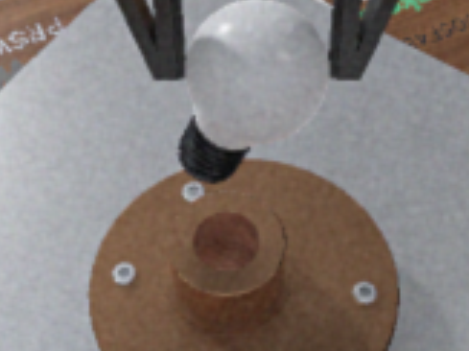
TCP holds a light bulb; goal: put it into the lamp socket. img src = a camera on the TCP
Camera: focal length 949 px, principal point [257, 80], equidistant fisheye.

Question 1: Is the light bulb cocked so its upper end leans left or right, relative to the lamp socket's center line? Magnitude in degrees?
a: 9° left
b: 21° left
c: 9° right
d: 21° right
d

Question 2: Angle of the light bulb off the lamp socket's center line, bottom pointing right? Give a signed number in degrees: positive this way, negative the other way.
-21

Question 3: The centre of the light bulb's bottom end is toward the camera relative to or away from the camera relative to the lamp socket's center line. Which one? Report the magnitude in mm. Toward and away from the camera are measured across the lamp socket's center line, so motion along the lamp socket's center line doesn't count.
away, 7.5 mm

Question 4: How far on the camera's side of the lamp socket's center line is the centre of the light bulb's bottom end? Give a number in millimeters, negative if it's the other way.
-7.5
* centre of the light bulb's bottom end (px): [206, 157]
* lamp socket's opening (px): [226, 241]
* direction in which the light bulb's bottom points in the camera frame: [-0.36, 0.60, 0.72]
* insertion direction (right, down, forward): [0.00, 0.62, 0.78]
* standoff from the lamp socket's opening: 18.7 mm
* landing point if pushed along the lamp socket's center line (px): [210, 209]
